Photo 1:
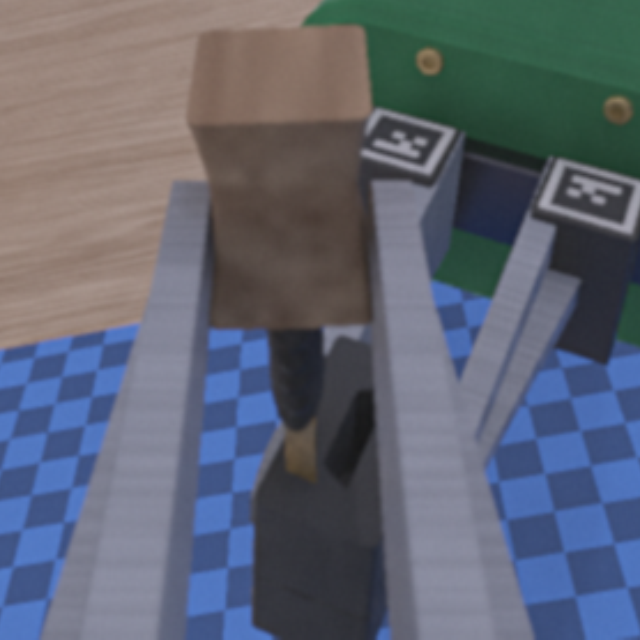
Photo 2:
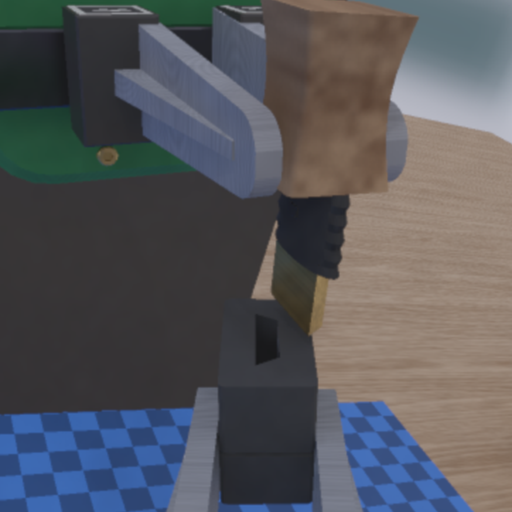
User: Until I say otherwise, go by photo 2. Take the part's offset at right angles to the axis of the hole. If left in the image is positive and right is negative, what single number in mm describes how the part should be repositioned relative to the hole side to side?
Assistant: +5 mm

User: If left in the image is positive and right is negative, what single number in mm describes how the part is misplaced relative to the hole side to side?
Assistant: -5 mm

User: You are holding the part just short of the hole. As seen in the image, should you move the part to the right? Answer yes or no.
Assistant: No

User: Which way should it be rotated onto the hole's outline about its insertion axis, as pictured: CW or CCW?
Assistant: CW

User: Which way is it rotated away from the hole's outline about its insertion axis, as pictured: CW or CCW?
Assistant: CCW

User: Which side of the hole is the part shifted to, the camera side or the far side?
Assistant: The far side, 5 mm.

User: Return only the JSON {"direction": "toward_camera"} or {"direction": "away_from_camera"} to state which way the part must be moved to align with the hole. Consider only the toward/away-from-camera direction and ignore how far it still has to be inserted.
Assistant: {"direction": "toward_camera"}

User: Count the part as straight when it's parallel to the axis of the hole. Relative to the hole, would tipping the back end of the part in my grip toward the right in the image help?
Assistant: No

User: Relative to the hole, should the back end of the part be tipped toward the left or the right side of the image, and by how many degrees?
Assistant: Toward the left side, 5 degrees

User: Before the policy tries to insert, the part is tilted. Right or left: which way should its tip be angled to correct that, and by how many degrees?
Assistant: Right, 5 degrees
